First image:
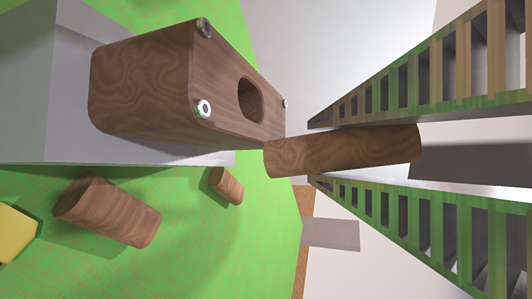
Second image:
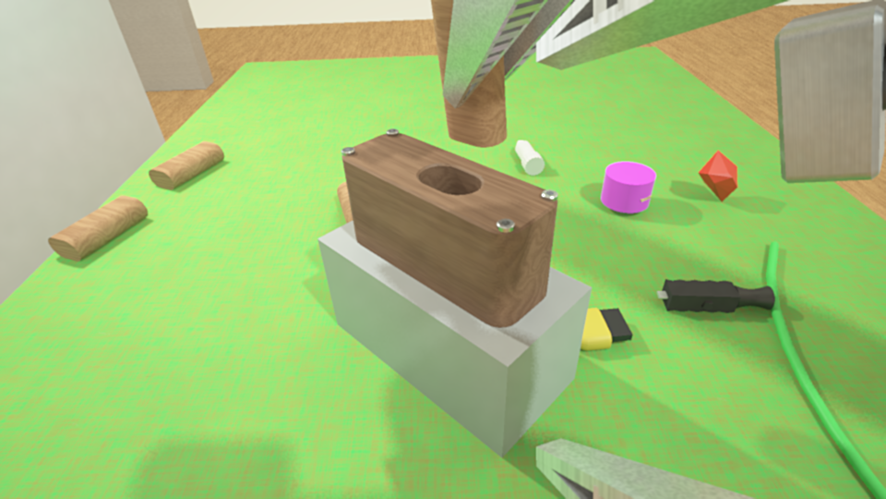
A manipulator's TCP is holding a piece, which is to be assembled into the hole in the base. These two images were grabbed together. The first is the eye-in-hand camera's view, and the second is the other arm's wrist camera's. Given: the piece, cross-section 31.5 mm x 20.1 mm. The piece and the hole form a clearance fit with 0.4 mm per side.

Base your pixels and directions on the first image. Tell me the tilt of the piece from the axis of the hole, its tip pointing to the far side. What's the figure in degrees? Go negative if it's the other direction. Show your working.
If it were straight, the piece would be seen about 71° from end-on
It's seen about 72° from end-on
Its rear end leans 72 - 71 = 1° to the far side, so its tip points to the near side
Final answer: -1

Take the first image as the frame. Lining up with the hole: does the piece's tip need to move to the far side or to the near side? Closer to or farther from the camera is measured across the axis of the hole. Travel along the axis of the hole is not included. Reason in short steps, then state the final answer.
The first image: tip at (273, 159), hole at (252, 101)
The second image: tip at (477, 134), hole at (449, 178)
Let g be the gap along the axis, d the offset away from the first image's camera, and s the offset downward in the first image
s ≈ 32.3 mm
In the first image it looks 7.2 mm out along the axis: 0.92 g + 0.39 d - 0.06 s = 7.2
In the second image it looks 14.3 mm across the axis (right is positive): -0.83 d + 0.56 s = 14.3
Solving: g = 8.0 mm, d = 4.6 mm
Final answer: Near side

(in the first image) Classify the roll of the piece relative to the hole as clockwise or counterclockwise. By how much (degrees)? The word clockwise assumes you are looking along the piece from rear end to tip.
Counterclockwise, 4 deg

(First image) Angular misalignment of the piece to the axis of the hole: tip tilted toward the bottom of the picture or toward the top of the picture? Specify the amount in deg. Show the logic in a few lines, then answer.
Tip at (273, 159)
50 mm back along its center line: (371, 145)
If it were straight, that would be at (372, 157)
The difference has a component of 11.8 px toward the top of the picture
At about 2.08 px/mm, that's 11.8 / 2.08 = 5.7 mm
Its rear end leans asin(5.7 / 50) = 7° that way, so its tip points toward the bottom of the picture
Final answer: Down, 7 deg

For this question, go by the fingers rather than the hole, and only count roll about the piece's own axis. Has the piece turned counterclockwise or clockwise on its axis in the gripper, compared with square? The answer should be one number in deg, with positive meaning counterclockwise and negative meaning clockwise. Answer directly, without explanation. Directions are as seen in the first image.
0
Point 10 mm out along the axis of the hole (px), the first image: (270, 99)
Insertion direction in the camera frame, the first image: [-0.93, 0.03, 0.36]
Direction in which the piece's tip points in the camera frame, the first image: [-0.93, 0.15, 0.34]
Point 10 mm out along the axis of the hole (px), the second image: (449, 158)
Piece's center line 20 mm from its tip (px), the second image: (473, 96)
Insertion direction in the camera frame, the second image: [0.03, 0.80, 0.60]
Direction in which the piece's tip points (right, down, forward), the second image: [0.12, 0.74, 0.66]
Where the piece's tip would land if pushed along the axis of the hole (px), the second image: (477, 149)
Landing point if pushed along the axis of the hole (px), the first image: (260, 159)
